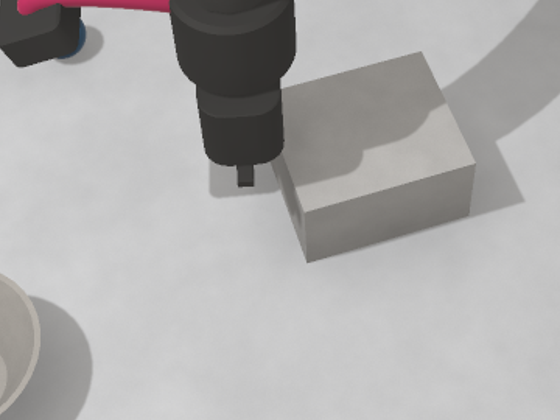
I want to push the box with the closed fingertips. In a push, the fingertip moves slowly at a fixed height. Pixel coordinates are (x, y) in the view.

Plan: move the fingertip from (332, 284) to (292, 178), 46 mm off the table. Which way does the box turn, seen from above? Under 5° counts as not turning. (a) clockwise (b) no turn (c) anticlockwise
a

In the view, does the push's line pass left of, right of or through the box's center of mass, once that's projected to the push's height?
Left of it

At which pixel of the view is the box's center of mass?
(365, 155)
